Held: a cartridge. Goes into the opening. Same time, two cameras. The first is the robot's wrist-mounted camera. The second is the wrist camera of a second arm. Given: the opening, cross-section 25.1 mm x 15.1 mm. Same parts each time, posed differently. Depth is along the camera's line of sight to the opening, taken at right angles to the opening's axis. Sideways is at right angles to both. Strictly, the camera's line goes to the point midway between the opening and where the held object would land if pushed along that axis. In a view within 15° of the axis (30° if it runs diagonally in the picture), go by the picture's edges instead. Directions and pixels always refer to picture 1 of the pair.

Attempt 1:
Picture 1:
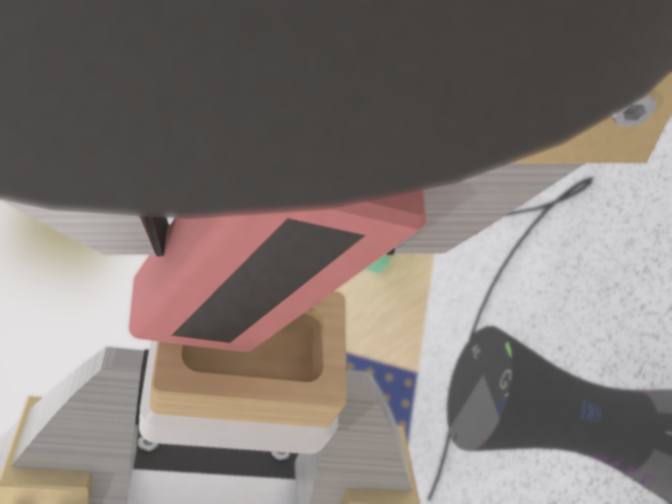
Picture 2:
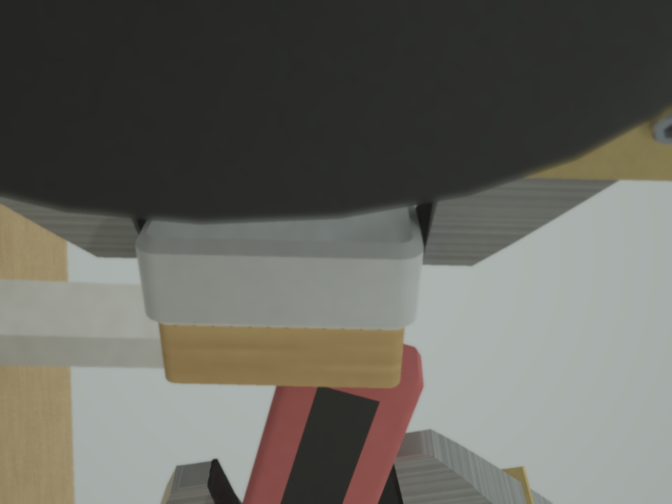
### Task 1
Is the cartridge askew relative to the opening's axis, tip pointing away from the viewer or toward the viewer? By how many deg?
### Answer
4 degrees away

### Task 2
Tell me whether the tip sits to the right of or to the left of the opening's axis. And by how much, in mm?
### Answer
11.5 mm left

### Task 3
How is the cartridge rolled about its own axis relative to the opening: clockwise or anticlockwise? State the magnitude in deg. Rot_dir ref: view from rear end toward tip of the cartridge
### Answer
4 degrees anticlockwise

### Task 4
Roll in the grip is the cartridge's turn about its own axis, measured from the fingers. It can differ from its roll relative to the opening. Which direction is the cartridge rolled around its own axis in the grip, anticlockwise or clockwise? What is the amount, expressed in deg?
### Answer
1 degree anticlockwise

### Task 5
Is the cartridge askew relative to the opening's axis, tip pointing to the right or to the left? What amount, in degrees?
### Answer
15 degrees left

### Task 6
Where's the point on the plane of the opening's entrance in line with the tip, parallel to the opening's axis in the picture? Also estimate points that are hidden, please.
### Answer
[192, 321]

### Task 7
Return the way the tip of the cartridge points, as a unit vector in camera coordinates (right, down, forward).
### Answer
[-0.48, 0.39, 0.79]

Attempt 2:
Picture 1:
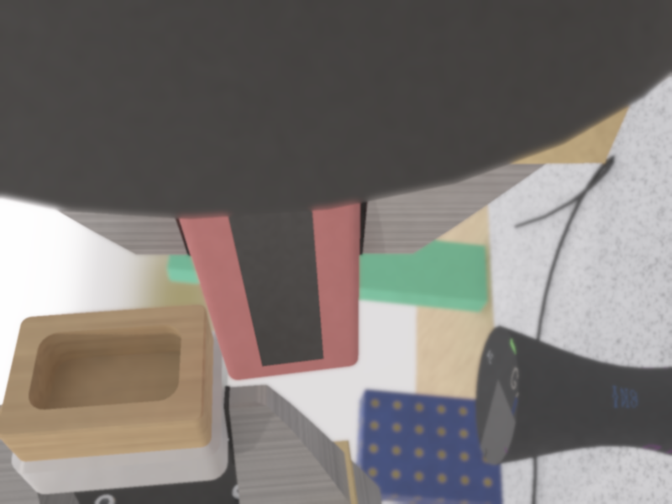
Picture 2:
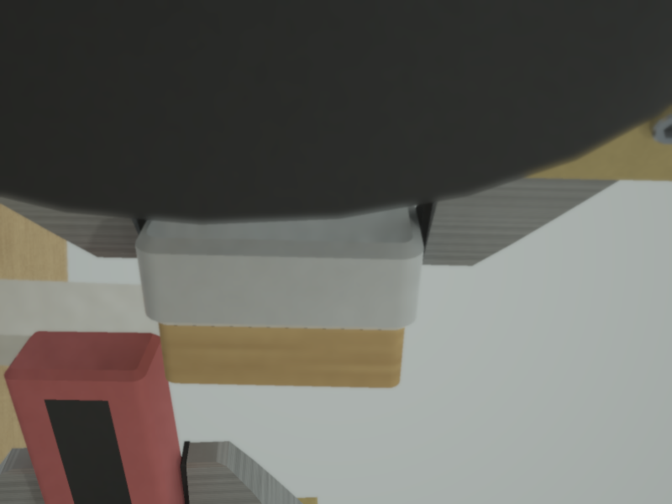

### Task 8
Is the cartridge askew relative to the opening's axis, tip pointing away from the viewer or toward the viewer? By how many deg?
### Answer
0 degrees

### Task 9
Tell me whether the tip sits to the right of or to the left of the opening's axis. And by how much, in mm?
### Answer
31.0 mm right

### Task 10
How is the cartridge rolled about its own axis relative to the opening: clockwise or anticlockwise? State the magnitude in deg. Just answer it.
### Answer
2 degrees anticlockwise

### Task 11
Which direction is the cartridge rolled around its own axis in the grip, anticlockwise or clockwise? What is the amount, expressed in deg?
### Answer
6 degrees anticlockwise

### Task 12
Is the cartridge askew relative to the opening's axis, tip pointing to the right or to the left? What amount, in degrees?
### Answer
2 degrees right

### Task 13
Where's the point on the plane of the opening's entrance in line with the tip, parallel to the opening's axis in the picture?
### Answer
[292, 354]

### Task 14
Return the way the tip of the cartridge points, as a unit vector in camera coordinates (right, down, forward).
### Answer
[0.02, 0.61, 0.79]
